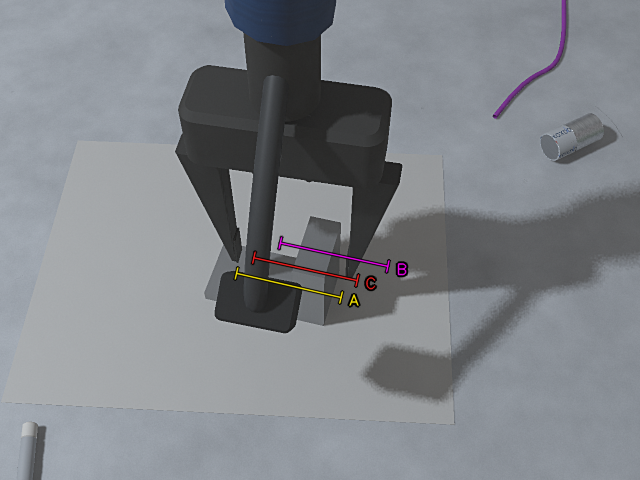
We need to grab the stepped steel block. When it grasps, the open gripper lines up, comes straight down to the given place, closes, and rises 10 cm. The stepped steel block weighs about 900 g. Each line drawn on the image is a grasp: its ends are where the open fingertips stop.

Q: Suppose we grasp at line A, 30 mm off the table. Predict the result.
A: It's held firmly, and lifts cleanly.
